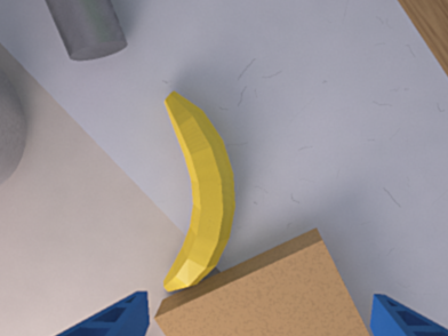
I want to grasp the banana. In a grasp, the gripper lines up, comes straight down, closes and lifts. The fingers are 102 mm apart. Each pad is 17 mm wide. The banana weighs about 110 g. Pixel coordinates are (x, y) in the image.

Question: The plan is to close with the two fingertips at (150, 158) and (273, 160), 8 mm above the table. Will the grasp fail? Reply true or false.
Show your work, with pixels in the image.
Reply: Way in: clear.
The fingers overlap it by 22 mm from their tips.
Width at the pads: 40 mm
Once gripped, the pads press on it head-on.
Weight: about 110 g
Center of mass: (202, 204), 38 mm horizontally from the middle of where it's gripped
The pads can hold that.
Answer: false
